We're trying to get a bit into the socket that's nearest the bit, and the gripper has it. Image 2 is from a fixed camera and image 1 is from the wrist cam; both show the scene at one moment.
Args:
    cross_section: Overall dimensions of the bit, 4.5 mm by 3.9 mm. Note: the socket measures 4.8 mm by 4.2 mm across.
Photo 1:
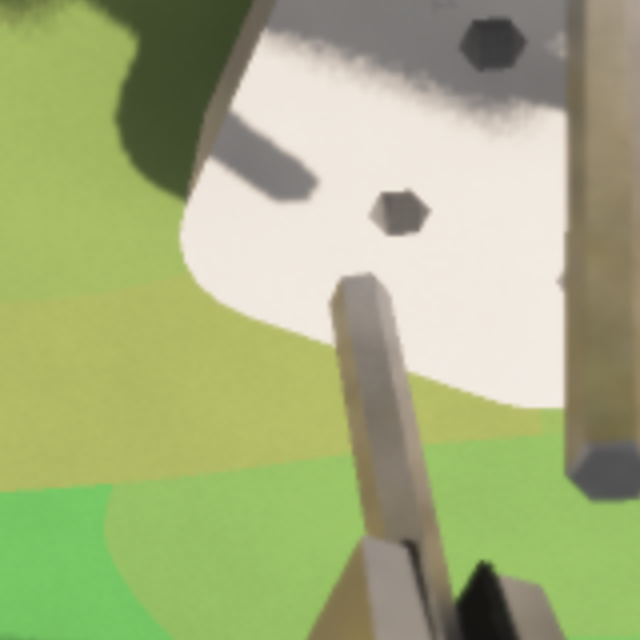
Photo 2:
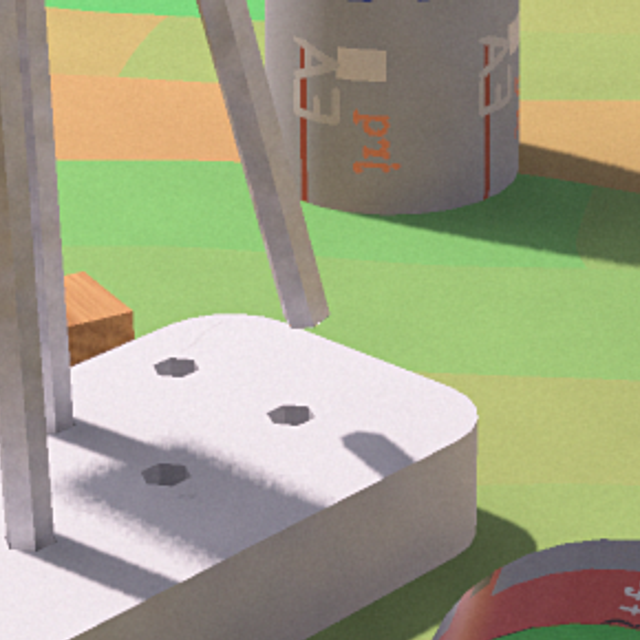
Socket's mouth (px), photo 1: [399, 213]
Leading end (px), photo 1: [358, 295]
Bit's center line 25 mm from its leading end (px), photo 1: [396, 501]
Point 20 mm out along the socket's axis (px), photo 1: [382, 394]
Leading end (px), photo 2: [307, 318]
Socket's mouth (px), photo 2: [290, 415]
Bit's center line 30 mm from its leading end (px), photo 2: [227, 22]
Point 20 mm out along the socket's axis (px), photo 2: [286, 217]
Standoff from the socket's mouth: 10.7 mm
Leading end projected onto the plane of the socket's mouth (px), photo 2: [309, 422]
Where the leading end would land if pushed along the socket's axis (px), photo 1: [369, 203]

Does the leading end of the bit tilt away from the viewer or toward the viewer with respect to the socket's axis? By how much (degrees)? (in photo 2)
Away, 5.5 degrees

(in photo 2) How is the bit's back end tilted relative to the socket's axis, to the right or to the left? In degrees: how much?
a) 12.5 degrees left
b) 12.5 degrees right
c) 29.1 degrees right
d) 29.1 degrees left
a

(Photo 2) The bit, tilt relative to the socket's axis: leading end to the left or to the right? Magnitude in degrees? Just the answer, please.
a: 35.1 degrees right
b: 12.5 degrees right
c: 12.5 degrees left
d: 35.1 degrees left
b

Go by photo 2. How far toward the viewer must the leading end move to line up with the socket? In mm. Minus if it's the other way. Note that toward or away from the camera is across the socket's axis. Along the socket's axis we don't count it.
-1.7

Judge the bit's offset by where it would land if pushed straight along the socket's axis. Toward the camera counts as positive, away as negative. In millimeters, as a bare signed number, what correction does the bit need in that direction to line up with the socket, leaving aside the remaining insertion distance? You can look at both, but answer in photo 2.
-1.7

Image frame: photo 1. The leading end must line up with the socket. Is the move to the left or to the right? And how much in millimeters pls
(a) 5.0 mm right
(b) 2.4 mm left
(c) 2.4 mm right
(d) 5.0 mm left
c

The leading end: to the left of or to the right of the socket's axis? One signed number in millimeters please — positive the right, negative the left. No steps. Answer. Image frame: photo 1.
-2.4
